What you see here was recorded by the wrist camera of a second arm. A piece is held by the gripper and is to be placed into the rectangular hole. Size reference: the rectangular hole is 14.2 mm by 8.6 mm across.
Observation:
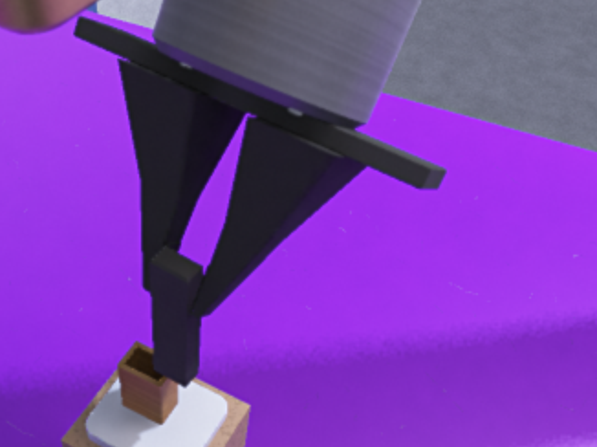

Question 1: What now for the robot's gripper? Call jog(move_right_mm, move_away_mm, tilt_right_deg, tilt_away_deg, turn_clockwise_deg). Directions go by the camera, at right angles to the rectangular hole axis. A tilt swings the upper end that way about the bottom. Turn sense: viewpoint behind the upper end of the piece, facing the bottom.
jog(-9.7, 5.4, 0, 0, -5)

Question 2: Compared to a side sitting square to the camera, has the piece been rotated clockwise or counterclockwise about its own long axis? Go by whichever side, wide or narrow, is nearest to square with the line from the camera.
Clockwise
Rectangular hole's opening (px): x=148, y=363
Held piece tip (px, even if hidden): x=176, y=372
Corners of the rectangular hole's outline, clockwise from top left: x=137, y=346, x=171, y=363, x=158, y=380, x=124, y=363
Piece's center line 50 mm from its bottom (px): x=176, y=277
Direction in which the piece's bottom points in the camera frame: [-0.04, 0.58, 0.81]
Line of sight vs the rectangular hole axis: 35°
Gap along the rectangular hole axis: 2 mm
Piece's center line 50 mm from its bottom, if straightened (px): x=175, y=277
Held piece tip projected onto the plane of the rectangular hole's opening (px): x=176, y=375
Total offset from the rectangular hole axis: 11 mm
